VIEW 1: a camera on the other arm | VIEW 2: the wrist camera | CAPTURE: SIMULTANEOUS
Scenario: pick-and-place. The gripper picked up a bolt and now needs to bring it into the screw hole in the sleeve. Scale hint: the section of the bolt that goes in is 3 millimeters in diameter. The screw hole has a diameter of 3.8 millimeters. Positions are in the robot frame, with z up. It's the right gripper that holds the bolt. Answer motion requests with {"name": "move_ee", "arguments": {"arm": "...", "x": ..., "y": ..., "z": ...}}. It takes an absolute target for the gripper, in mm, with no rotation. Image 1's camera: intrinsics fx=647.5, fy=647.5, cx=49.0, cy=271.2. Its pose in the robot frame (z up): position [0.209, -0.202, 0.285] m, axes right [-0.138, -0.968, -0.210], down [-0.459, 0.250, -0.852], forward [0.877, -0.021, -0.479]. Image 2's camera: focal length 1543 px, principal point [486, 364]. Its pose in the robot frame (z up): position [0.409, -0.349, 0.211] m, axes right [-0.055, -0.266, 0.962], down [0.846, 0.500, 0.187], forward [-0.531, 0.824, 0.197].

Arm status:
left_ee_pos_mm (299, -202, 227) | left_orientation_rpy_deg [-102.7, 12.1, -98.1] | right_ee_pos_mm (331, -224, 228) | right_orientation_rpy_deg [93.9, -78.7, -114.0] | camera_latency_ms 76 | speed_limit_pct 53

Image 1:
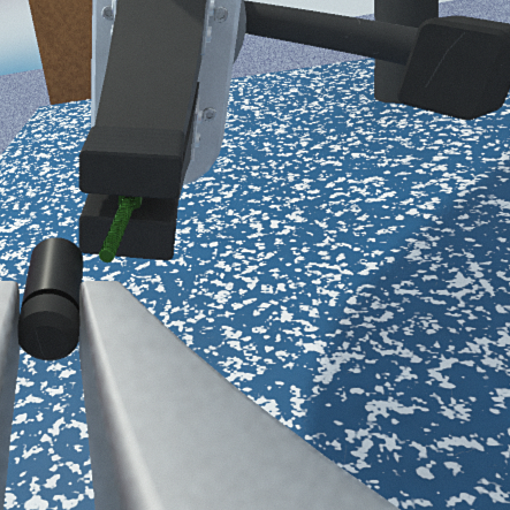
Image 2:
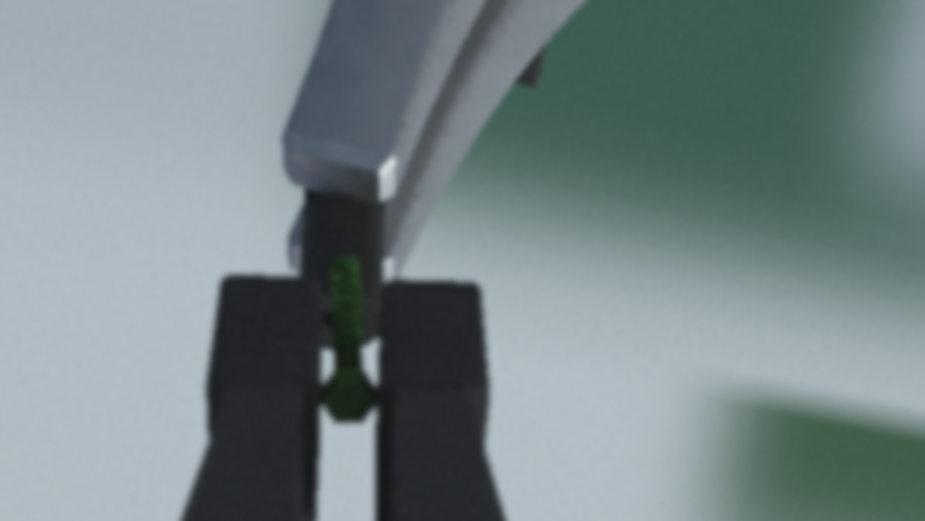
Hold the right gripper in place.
{"name": "move_ee", "arguments": {"arm": "right", "x": 331, "y": -224, "z": 228}}
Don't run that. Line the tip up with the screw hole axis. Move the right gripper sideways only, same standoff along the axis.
{"name": "move_ee", "arguments": {"arm": "right", "x": 333, "y": -215, "z": 229}}
